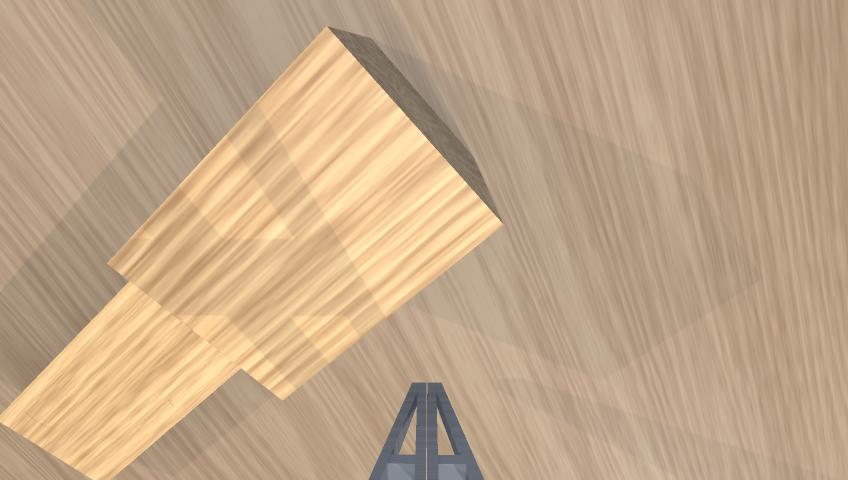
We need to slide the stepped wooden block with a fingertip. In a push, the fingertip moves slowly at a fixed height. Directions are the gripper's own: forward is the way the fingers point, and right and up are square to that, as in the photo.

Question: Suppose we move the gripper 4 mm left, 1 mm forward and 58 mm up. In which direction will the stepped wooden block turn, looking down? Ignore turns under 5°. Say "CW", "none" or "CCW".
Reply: CCW

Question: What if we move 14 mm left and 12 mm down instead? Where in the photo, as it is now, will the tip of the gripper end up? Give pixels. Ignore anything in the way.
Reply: [374, 423]
